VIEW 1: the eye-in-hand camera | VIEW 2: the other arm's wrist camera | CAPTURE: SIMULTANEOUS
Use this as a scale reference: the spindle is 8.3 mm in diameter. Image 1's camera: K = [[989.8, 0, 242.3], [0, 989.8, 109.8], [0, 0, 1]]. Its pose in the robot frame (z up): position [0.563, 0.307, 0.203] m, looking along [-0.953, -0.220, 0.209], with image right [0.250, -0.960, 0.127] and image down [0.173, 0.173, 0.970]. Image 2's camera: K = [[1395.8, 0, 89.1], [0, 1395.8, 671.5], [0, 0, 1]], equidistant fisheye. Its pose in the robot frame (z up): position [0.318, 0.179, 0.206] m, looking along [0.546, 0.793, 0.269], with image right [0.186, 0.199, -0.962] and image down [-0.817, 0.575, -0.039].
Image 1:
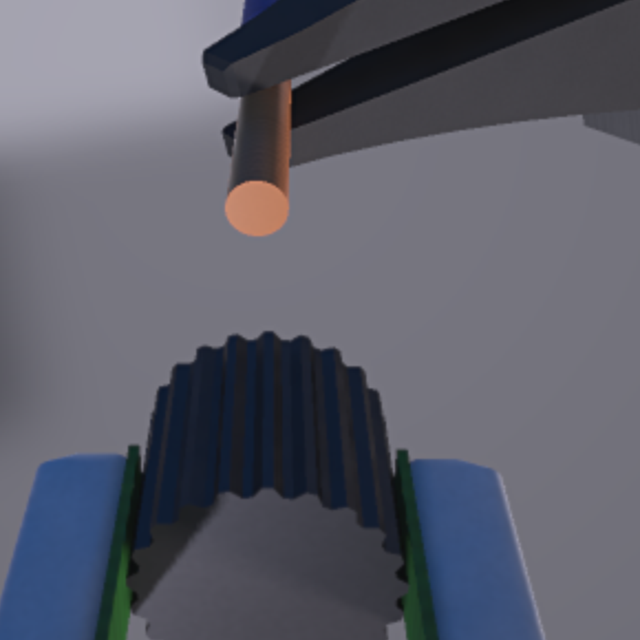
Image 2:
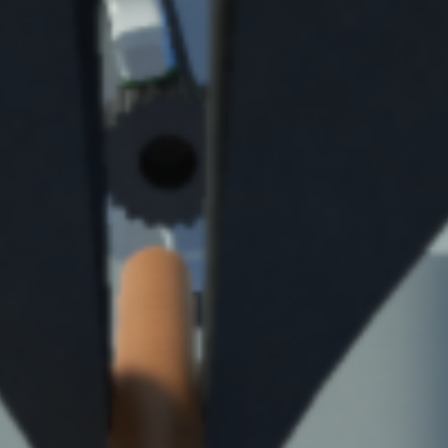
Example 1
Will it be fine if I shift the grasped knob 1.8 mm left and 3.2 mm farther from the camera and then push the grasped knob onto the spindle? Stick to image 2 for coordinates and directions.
Yes. It's already straight, so go ahead.
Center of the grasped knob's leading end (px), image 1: (267, 424)
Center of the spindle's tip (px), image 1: (256, 208)
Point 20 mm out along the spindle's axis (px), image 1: (249, 297)
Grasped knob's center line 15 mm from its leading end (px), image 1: (266, 565)
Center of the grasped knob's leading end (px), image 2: (168, 162)
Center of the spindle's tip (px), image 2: (156, 280)
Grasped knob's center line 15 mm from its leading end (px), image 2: (164, 137)
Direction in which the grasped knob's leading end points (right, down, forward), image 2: [-0.01, 0.59, -0.80]
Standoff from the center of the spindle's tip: 43.0 mm
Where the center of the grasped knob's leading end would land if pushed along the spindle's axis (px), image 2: (171, 254)
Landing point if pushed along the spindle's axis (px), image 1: (277, 192)
